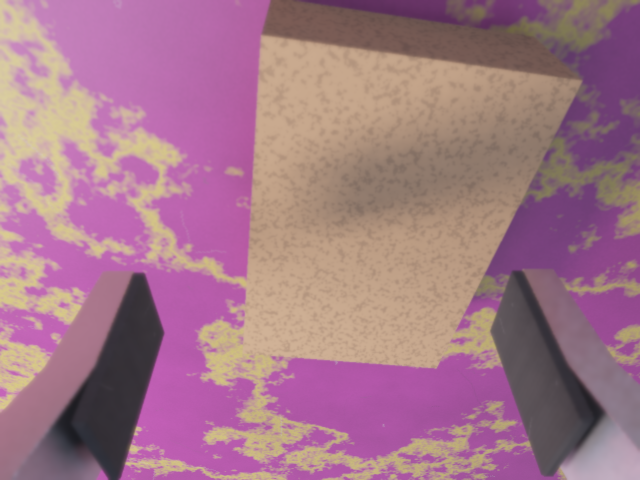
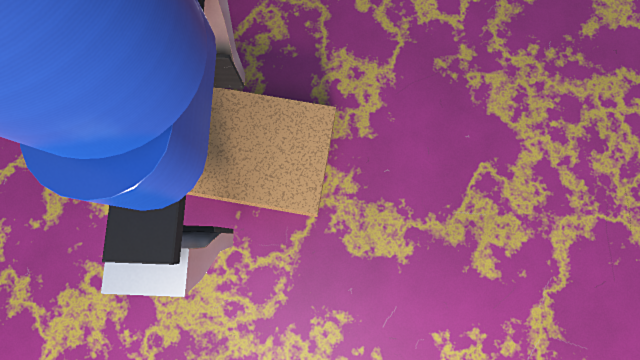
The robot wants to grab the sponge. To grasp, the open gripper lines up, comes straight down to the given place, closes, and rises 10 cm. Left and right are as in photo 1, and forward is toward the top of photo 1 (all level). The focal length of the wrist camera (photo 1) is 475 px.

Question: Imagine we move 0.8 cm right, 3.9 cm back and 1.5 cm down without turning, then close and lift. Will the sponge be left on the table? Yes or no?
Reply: Yes

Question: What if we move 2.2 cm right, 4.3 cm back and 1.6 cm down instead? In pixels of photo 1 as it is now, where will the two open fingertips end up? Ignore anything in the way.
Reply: (277, 361) and (522, 359)

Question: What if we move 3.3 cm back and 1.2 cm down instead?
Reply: (194, 352) and (457, 350)
